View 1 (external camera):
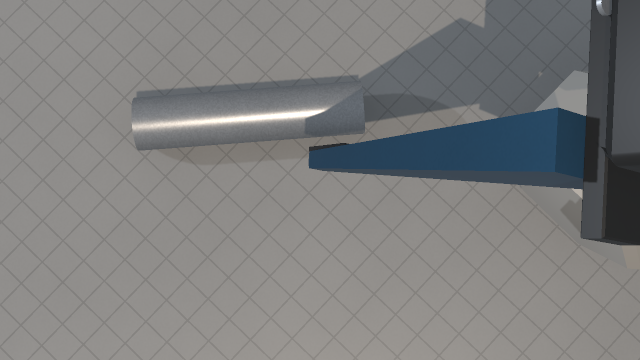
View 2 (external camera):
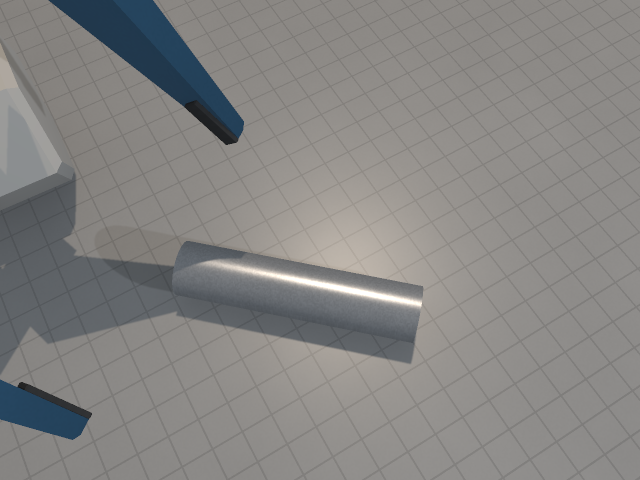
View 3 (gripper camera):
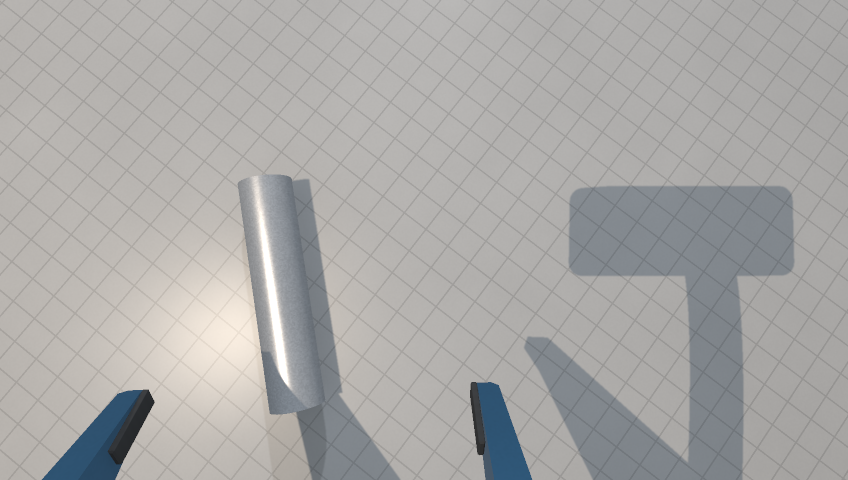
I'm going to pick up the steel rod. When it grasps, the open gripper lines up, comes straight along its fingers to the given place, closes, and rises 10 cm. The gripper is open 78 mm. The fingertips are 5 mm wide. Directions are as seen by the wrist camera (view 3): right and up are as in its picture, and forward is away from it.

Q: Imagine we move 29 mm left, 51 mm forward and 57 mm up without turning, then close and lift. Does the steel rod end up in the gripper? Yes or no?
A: Yes

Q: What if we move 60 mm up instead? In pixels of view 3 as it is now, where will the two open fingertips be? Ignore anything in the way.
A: (152, 149) and (470, 145)

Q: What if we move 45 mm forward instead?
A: (229, 351) and (457, 346)

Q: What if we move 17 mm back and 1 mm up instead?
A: (104, 417) and (478, 408)

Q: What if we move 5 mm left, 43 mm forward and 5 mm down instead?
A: (212, 367) and (443, 362)

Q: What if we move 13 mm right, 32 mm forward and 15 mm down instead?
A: (252, 408) and (499, 402)
